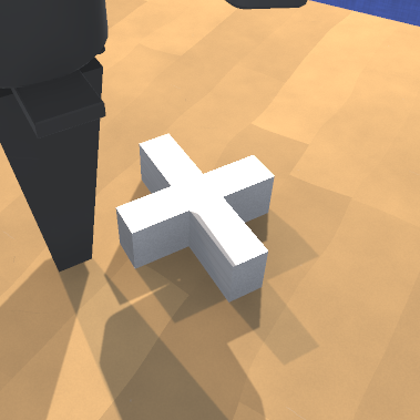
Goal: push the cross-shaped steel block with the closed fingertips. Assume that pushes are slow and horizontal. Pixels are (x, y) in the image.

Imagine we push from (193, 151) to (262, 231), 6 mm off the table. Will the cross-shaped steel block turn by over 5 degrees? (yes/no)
yes
